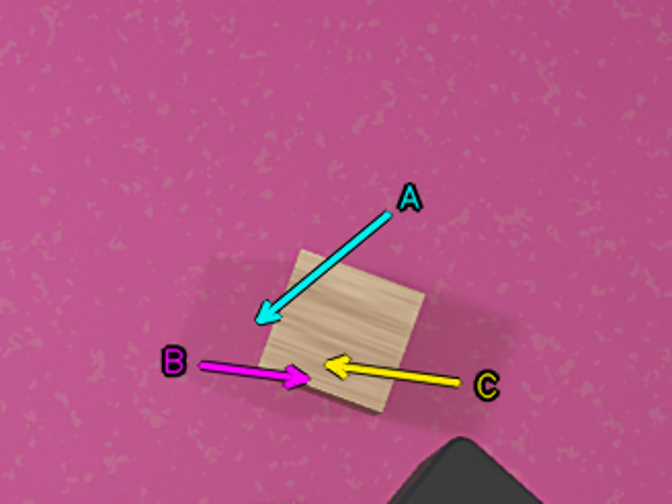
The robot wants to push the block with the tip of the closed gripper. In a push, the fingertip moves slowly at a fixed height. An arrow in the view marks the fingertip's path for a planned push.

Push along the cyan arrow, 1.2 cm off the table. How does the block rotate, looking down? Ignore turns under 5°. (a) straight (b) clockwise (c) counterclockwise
c
